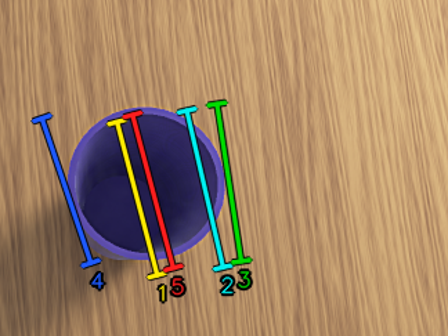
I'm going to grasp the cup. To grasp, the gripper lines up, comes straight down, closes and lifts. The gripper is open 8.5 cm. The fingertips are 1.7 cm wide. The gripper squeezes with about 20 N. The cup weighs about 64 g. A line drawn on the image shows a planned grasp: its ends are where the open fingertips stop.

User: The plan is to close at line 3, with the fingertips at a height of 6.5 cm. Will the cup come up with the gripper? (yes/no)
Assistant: no
